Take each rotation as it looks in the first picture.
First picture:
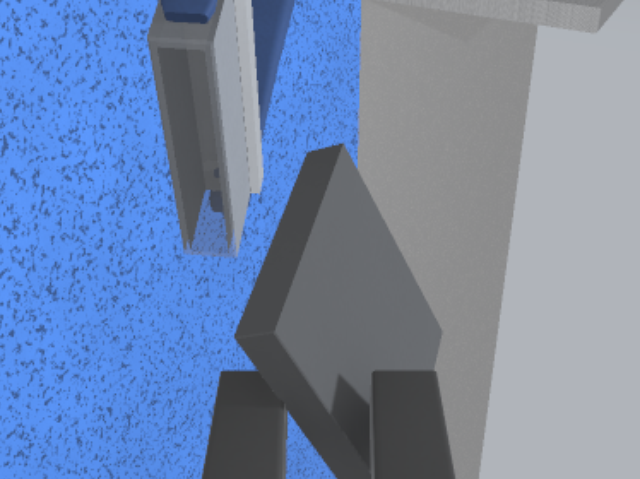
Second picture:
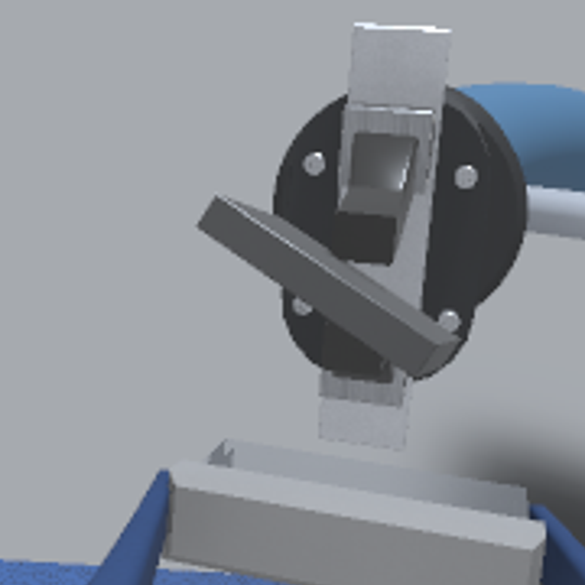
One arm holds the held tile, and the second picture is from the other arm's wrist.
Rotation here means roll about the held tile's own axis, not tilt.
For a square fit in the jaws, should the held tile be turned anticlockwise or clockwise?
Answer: Clockwise
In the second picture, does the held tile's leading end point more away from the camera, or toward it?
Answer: Toward
